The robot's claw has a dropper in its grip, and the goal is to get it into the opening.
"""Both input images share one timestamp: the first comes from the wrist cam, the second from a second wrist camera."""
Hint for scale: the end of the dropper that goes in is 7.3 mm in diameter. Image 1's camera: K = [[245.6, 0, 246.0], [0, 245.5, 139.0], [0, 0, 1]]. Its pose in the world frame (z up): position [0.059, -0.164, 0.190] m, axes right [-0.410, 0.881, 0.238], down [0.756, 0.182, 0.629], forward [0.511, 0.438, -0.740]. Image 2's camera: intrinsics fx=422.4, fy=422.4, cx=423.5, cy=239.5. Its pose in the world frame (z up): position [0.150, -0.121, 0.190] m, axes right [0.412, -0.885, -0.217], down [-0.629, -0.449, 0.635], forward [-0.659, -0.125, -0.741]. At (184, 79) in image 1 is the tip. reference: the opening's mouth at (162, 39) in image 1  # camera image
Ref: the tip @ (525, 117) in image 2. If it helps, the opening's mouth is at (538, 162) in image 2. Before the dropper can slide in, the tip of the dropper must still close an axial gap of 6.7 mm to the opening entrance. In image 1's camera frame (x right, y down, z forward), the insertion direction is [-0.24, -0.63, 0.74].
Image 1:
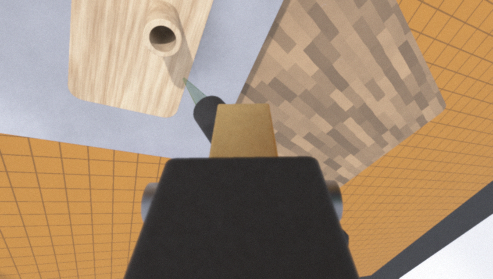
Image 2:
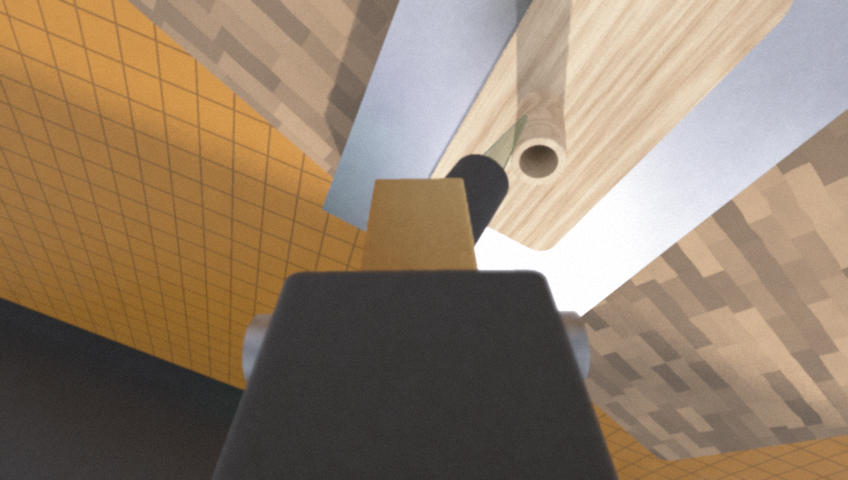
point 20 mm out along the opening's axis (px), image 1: (162, 56)
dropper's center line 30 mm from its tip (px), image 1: (207, 108)
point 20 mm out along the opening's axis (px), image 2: (537, 199)
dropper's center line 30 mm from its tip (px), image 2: (484, 174)
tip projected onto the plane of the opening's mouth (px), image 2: (526, 107)
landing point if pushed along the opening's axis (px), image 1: (183, 72)

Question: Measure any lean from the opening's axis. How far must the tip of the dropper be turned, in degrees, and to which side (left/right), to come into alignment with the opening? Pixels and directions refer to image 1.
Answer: 14 degrees, right

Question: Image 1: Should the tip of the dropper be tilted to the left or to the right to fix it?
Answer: The tip should be tilted to the right.

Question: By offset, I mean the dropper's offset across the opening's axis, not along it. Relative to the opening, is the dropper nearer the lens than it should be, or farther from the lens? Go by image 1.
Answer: Farther

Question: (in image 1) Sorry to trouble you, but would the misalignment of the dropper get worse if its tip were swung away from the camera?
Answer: Yes

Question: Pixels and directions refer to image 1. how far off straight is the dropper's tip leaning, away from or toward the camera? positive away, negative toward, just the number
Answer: +4°

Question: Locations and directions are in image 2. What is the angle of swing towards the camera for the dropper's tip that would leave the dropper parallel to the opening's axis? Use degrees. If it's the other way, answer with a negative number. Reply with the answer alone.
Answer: -1

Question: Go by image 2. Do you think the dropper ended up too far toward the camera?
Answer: Yes
